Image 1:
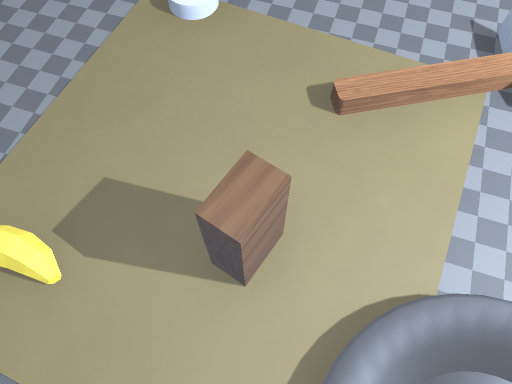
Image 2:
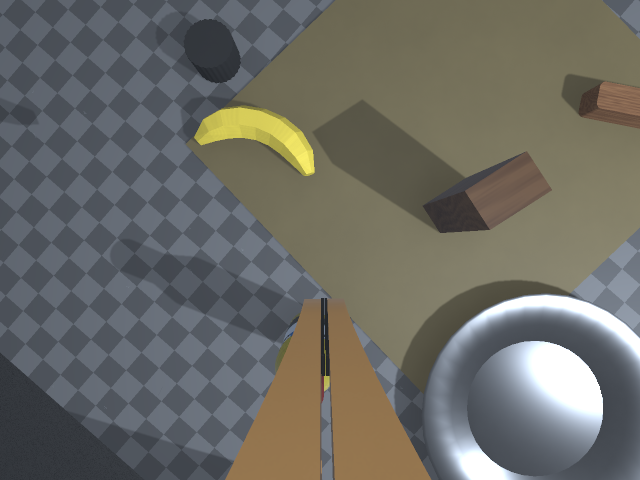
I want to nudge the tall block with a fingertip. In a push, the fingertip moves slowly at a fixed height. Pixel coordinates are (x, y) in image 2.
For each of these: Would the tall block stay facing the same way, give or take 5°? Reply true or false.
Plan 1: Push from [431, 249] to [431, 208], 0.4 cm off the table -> false
